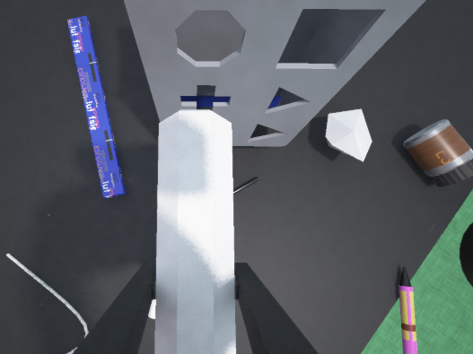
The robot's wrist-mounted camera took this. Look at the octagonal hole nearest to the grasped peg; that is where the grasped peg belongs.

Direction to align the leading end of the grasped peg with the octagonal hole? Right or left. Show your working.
Tip at (195, 127), octagonal hole at (209, 42)
Gap along the axis ≈ 40.9 mm
Pushed straight in, it lands at (196, 36)
Its miss has a component of 13.4 px left
Scale that way ≈ 2.29 px/mm
Offset = 13.4 / 2.29 = 5.9 mm
Final answer: Right
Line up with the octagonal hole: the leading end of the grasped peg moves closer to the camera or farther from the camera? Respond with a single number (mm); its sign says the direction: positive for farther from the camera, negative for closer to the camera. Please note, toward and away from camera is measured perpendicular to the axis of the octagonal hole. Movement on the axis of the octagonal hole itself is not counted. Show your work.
Tip at (195, 127), octagonal hole at (209, 42)
Gap along the axis ≈ 40.9 mm
Pushed straight in, it lands at (196, 36)
Its miss has a component of 6.0 px closer to the camera
Scale that way ≈ 1.92 px/mm
Offset = 6.0 / 1.92 = 3.1 mm
Final answer: 3.1
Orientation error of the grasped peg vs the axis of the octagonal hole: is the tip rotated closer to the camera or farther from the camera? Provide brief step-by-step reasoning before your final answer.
If it were straight, the grasped peg would be seen about 64° from end-on
It's seen about 62° from end-on
Its rear end leans 64 - 62 = 2° closer to the camera, so its tip points farther from the camera
Final answer: Farther
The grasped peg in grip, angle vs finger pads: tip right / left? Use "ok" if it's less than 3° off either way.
ok
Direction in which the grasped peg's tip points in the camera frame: [0.00, -0.99, 0.11]
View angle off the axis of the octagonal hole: 48°
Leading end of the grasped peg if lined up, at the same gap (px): (209, 131)
